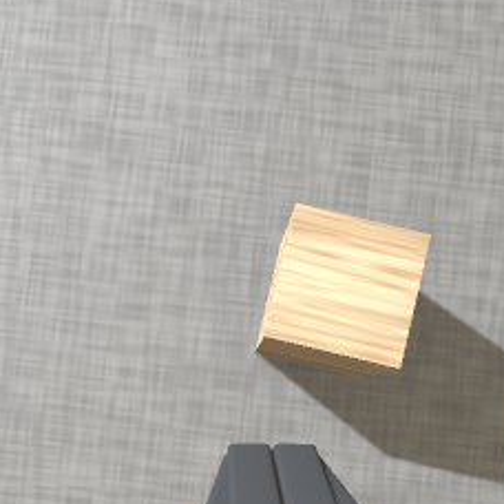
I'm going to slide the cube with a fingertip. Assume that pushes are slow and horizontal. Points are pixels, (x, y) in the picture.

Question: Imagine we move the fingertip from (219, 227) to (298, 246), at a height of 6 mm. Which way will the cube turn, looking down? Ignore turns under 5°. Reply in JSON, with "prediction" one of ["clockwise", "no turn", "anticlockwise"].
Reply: {"prediction": "clockwise"}
